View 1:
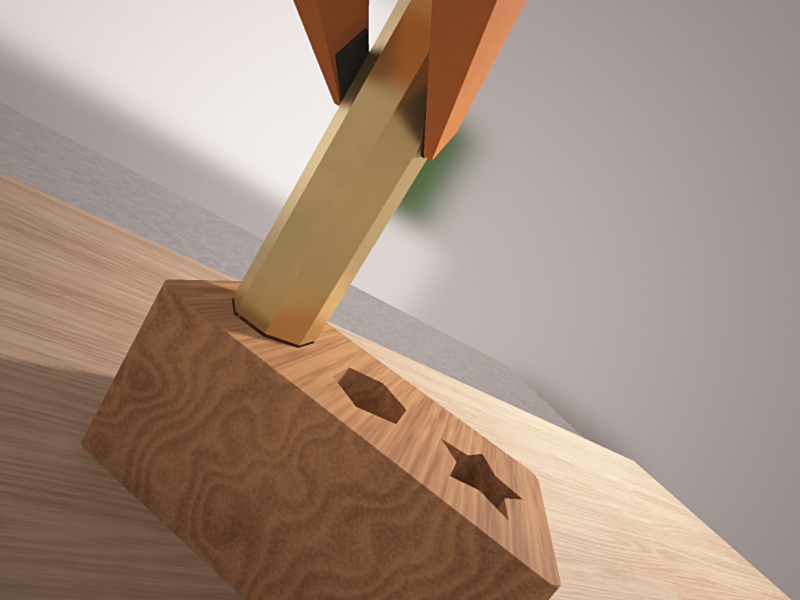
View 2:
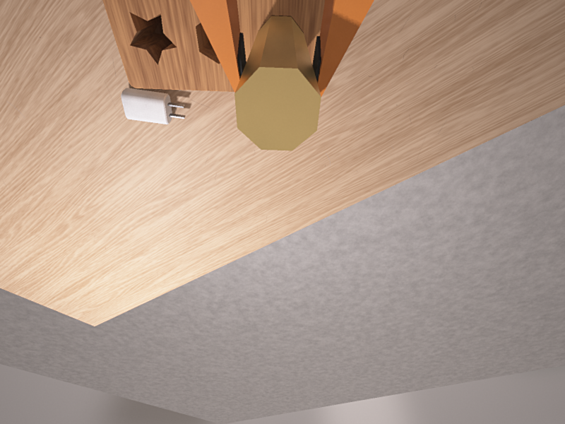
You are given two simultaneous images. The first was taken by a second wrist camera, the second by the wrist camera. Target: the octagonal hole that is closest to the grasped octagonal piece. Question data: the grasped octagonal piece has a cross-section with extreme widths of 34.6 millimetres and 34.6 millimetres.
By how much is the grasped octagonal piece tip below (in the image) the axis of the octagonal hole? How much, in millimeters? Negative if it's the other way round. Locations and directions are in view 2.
0.0
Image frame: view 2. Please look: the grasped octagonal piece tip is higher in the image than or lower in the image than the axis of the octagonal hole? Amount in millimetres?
0.0 mm
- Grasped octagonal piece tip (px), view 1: (275, 318)
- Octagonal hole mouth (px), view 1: (274, 321)
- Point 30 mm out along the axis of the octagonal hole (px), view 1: (310, 259)
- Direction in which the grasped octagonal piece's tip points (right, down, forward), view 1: [-0.53, 0.83, 0.16]
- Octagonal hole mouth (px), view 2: (280, 42)
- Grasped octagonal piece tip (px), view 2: (280, 43)
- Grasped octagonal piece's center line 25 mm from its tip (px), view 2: (280, 50)
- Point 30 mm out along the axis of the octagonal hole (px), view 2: (280, 52)
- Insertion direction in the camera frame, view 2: [0.00, -0.67, 0.74]
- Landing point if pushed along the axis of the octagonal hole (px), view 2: (280, 42)
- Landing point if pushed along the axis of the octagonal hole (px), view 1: (274, 321)
